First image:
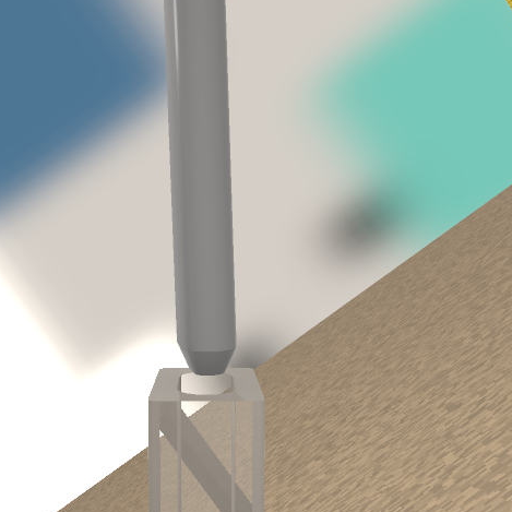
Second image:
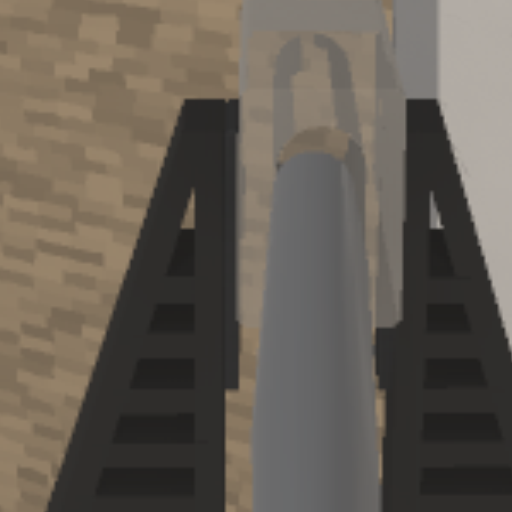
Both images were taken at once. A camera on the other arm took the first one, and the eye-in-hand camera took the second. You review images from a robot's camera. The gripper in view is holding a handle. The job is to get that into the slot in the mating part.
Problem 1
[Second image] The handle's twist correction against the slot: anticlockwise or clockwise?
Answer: The twist correction is clockwise.
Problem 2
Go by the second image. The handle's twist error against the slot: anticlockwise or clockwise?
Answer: The twist error is anticlockwise.
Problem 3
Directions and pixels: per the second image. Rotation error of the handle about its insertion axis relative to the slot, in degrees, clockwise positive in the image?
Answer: -11
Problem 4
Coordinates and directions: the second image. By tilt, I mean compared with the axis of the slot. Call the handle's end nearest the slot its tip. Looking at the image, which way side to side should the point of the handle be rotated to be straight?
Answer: Left
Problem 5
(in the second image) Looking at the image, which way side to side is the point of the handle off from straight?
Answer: Right
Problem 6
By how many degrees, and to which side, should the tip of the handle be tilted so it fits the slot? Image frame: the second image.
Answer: 2° to the left
